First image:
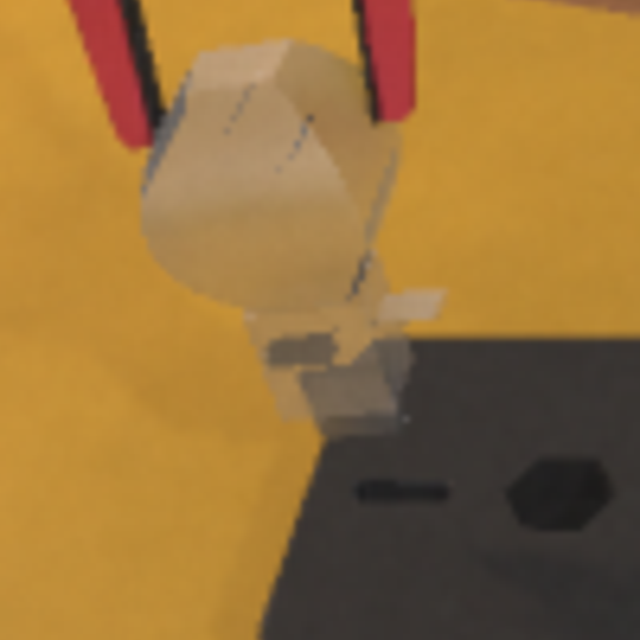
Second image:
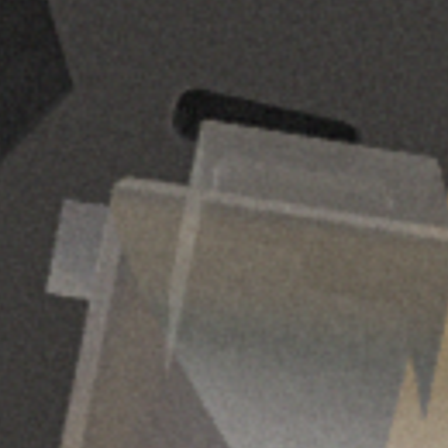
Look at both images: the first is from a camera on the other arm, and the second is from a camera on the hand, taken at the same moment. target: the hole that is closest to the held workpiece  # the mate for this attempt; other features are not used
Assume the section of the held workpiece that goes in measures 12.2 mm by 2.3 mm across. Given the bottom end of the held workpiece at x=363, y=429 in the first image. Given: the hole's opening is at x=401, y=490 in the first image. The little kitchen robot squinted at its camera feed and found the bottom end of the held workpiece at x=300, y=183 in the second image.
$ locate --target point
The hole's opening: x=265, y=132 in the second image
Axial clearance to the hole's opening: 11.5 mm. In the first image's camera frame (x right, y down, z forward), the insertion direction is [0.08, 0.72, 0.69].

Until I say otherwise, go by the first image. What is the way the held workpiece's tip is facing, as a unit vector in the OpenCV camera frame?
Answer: [0.15, 0.74, 0.66]

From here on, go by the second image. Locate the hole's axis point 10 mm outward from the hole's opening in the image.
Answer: x=258, y=170

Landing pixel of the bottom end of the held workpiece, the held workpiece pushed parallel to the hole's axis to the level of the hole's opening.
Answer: x=306, y=139

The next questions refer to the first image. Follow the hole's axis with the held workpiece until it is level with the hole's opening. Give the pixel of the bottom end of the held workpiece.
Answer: x=380, y=490

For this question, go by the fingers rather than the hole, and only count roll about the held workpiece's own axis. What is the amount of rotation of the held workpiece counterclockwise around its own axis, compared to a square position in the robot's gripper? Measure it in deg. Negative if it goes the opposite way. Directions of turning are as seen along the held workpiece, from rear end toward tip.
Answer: -9.9

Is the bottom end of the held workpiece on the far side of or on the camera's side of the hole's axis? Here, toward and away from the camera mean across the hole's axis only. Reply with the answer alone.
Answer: far side

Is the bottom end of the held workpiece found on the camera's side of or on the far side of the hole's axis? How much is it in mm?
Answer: 1.1 mm to the far side

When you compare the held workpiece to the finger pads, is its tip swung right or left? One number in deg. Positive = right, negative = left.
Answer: 7.3

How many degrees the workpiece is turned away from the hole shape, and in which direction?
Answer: 2.3° counterclockwise

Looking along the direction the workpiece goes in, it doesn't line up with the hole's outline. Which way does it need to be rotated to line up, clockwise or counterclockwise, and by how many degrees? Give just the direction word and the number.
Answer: clockwise 2.3

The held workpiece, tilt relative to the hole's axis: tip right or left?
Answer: right

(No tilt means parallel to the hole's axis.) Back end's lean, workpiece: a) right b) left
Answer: b

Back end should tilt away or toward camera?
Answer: toward

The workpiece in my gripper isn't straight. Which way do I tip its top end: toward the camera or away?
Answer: Toward the camera.
